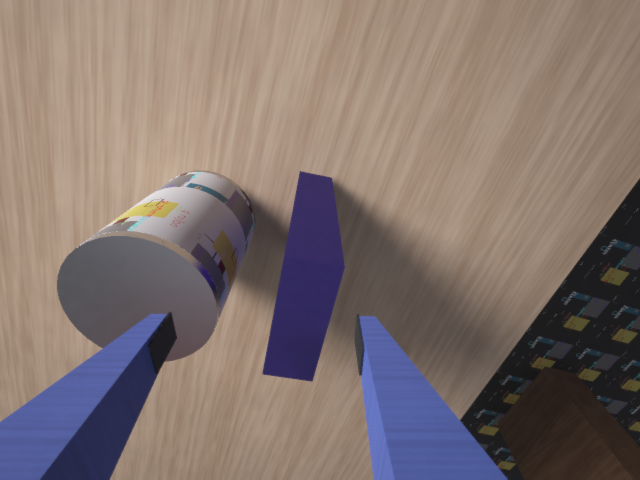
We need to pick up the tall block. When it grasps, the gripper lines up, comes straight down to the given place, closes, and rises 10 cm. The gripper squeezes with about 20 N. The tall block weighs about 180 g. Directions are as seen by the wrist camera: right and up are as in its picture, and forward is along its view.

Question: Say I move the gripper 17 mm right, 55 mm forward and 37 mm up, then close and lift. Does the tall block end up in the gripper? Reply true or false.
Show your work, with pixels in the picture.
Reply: Open fingertips: (256, 221) and (377, 223)
Their height above the table: 87 mm
Way in: clear.
The fingers overlap it by 40 mm from their tips.
Width at the pads: 24 mm
Once gripped, the pads press on it about 5° from head-on.
Weight: about 180 g
Center of mass: (304, 254), 31 mm horizontally from the middle of where it's gripped
The pads can hold that.
Answer: true
